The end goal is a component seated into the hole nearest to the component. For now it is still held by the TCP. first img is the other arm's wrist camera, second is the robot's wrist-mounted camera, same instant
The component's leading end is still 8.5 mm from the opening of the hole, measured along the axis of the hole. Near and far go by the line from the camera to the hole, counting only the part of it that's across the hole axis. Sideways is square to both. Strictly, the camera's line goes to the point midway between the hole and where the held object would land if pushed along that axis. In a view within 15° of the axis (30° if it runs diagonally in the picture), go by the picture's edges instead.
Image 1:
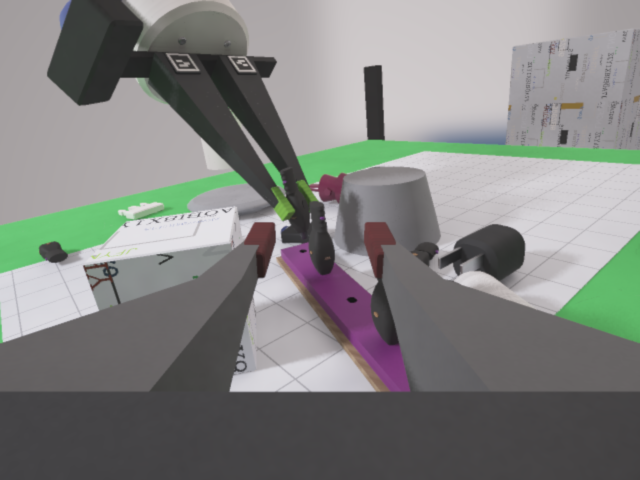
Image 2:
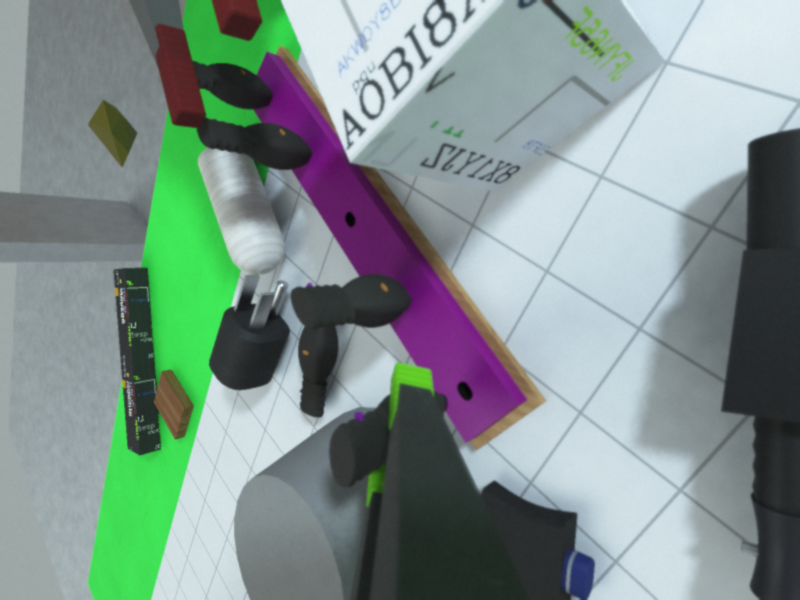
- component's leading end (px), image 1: [305, 237]
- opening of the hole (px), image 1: [303, 251]
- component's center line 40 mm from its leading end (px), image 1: [288, 177]
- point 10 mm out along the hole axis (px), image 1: [301, 236]
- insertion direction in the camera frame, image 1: [0.10, 0.93, 0.37]
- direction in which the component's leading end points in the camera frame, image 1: [0.25, 0.92, 0.31]
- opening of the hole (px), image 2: [464, 391]
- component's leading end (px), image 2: [442, 402]
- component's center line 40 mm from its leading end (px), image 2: [356, 449]
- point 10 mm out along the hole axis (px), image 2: [445, 398]
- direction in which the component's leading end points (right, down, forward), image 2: [0.53, -0.07, 0.84]
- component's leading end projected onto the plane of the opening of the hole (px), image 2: [459, 395]
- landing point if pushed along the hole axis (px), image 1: [306, 250]
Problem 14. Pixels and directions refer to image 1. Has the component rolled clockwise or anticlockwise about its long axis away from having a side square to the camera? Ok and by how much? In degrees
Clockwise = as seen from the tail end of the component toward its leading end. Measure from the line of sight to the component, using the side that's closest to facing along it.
Unclear from this view: probably between 37.0° clockwise and 17.0° anticlockwise. A closer look or another angle would help.
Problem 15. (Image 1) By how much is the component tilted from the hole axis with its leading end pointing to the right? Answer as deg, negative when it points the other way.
8.2
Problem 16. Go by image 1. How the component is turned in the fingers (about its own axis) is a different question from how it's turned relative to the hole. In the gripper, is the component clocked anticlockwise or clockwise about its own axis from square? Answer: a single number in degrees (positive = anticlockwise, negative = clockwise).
23.2
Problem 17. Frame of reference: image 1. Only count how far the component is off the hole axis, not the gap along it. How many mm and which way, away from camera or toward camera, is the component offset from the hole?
1 mm away from the camera.
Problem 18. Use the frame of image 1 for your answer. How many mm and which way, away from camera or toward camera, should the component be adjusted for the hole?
1 mm toward the camera.
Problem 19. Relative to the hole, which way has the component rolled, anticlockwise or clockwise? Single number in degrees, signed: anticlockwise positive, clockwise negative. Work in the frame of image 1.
-40.2
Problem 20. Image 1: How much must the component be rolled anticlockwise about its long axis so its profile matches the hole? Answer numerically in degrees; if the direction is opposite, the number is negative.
40.2
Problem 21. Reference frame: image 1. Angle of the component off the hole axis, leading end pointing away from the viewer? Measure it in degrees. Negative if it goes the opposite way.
-3.2
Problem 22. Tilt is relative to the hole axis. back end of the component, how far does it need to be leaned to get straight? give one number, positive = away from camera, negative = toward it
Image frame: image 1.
-3.2°
